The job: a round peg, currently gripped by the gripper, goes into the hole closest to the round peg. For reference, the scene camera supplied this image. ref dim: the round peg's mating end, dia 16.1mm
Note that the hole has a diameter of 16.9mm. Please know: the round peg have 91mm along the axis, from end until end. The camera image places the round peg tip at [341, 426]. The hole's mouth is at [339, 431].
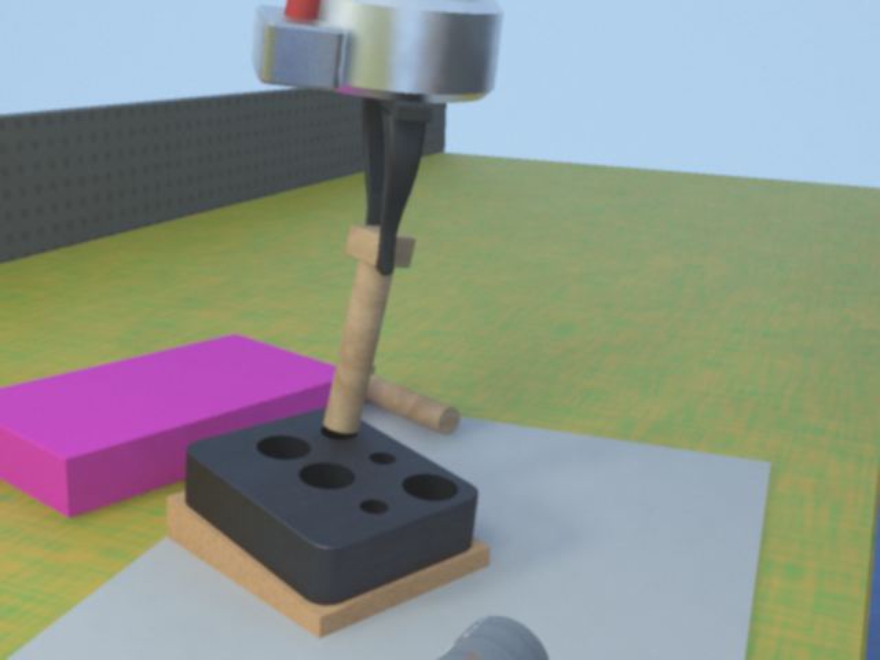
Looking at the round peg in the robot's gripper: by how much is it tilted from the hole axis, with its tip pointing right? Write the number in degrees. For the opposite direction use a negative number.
-7
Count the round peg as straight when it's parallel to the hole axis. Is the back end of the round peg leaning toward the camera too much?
No
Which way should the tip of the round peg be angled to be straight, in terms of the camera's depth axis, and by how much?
Away from the camera, 6°
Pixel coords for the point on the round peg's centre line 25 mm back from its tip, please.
[352, 374]
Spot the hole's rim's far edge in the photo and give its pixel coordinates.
[339, 423]
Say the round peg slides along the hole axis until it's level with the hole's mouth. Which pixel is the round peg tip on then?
[340, 429]
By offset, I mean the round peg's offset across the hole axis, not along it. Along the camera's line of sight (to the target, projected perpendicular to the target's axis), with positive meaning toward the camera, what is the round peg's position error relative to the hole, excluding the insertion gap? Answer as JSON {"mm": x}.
{"mm": -2.7}
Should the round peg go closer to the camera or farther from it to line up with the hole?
Closer
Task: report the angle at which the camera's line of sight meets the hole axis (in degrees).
65
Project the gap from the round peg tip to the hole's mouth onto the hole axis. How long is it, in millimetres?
1.5 mm
